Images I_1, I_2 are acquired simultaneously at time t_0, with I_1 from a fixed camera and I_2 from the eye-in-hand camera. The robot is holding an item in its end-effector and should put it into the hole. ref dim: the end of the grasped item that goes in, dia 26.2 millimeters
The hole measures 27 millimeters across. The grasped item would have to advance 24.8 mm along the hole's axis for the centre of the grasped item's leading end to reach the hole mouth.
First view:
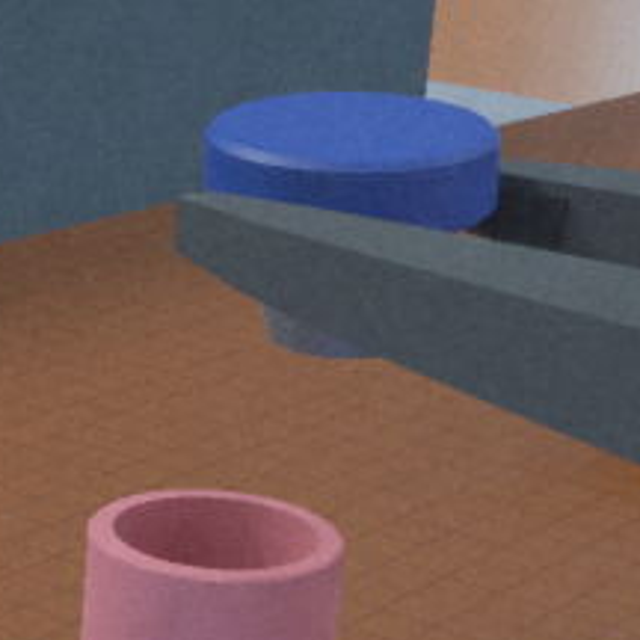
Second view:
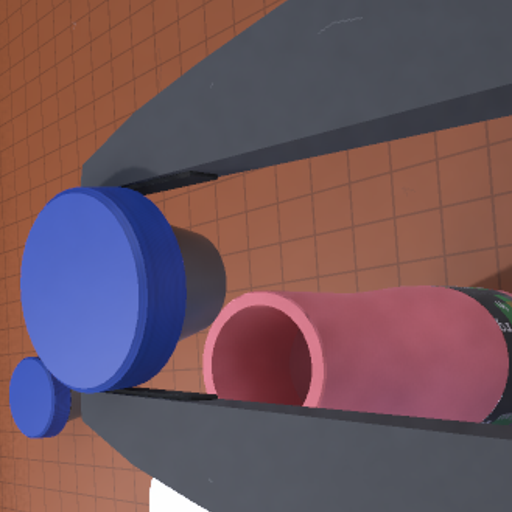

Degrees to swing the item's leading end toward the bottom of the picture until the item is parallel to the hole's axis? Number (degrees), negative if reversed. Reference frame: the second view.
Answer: 5

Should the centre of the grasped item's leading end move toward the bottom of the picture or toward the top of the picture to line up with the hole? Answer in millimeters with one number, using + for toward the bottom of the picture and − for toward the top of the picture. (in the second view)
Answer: 17

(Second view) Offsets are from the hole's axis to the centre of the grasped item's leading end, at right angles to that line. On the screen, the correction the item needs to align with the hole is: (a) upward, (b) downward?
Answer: (b) downward

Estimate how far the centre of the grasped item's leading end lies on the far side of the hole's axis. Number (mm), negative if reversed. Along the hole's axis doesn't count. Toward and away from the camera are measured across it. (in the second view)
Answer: -4
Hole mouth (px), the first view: (216, 531)
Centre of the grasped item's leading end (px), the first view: (343, 333)
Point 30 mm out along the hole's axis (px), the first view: (234, 307)
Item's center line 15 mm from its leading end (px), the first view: (347, 221)
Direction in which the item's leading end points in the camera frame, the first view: [0.02, 0.92, 0.40]
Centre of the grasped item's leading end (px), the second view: (187, 282)
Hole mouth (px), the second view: (258, 367)
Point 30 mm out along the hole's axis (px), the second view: (151, 371)
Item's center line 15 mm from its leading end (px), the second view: (127, 287)
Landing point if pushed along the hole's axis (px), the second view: (275, 285)
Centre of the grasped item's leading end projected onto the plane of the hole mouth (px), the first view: (325, 512)
